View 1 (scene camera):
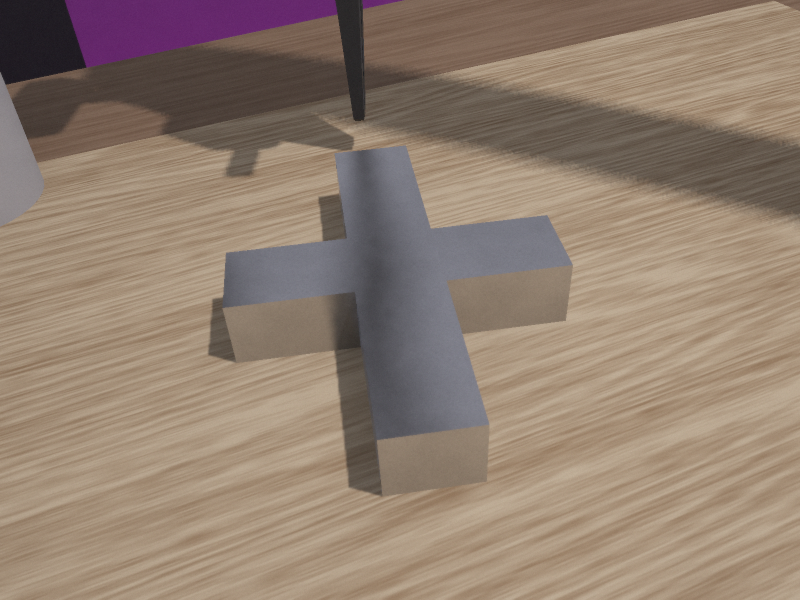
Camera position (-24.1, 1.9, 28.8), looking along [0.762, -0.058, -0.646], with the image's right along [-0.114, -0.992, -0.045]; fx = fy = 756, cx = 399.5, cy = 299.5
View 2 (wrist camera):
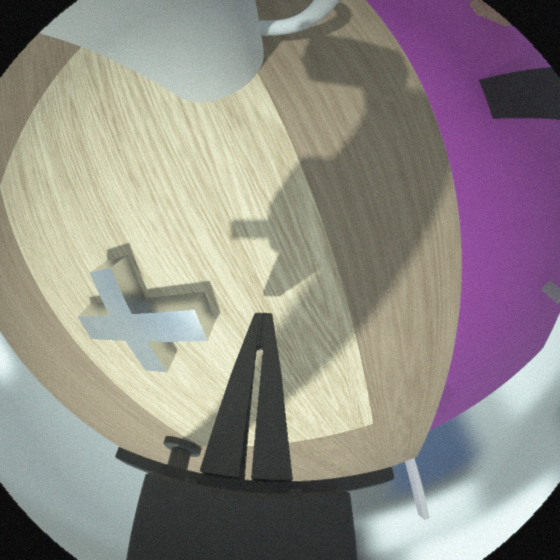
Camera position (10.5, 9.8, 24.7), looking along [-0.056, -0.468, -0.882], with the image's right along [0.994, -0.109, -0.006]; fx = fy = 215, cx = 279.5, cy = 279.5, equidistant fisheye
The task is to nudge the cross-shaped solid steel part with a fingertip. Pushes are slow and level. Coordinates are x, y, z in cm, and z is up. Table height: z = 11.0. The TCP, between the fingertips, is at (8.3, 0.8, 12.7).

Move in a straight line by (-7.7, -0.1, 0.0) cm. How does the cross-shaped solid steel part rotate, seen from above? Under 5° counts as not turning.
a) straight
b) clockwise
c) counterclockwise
a
